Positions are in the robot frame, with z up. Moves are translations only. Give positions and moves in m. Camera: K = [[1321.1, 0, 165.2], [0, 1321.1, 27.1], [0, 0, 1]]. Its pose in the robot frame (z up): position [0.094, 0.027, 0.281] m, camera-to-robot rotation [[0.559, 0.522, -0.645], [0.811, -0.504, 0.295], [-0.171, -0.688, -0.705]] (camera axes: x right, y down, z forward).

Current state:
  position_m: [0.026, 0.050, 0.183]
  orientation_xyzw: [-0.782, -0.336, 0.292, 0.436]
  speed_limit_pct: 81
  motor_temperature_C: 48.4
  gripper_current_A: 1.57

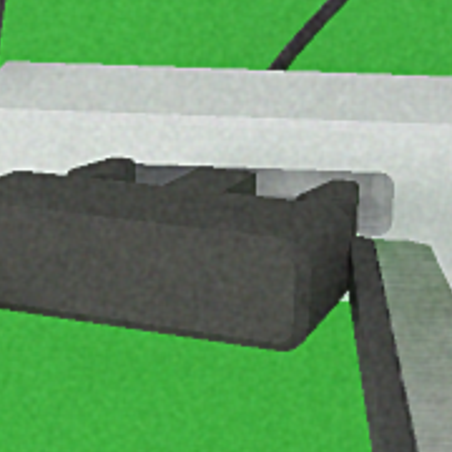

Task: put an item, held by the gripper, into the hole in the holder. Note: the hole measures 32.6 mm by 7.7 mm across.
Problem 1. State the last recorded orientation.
[-0.782, -0.336, 0.292, 0.436]
